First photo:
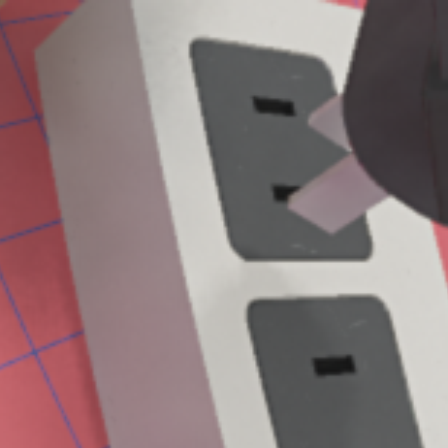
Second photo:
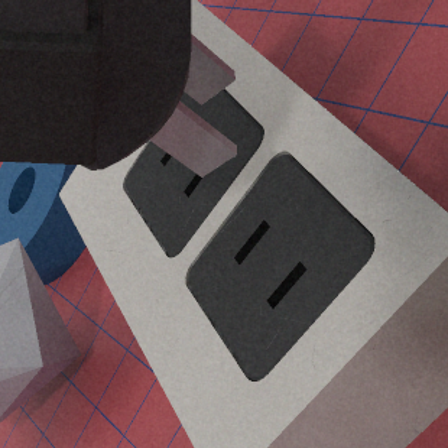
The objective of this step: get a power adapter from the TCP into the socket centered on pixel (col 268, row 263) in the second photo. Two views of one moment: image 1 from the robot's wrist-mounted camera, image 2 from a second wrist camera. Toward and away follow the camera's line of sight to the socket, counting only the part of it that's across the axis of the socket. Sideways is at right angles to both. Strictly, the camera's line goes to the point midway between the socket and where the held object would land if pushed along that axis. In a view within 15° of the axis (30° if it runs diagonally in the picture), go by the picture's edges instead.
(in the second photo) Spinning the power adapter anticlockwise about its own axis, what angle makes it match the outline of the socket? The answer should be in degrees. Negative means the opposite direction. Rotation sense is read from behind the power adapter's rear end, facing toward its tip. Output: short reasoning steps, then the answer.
Across its tip, its midline runs from x=203, y=137 to x=237, y=113
Matched to the socket, that would run from x=205, y=145 to x=235, y=106
So it's rolled about 31° clockwise
Answer: +31

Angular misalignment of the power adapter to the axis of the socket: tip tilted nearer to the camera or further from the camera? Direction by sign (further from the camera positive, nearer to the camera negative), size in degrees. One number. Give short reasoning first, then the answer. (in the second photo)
Tip at x=220, y=125
20 mm back along its center line: x=117, y=45
If it were straight, that would be at x=112, y=46
The difference has a component of 4.0 px nearer to the camera
At about 3.24 px/mm, that's 4.0 / 3.24 = 1.2 mm
Its rear end leans asin(1.2 / 20) = 3° that way, so its tip points further from the camera
Answer: +3

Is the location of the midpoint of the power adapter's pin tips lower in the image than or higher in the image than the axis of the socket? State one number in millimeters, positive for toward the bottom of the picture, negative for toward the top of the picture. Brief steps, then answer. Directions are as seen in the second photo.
Tip at x=220, y=125, socket at x=268, y=263
Gap along the axis ≈ 14.2 mm
Pushed straight in, it lands at x=285, y=173
Its miss has a component of 83.5 px toward the top of the picture
Scale that way ≈ 7.22 px/mm
Offset = 83.5 / 7.22 = 11.6 mm
Answer: -11.6
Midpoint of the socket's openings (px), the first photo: x=283, y=149
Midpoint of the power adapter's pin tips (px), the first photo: x=318, y=174
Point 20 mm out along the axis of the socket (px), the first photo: x=395, y=82
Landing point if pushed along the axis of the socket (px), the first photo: x=239, y=222

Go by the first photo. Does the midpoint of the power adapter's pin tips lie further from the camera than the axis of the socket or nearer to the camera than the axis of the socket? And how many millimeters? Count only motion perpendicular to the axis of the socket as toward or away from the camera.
Nearer, 13.8 mm
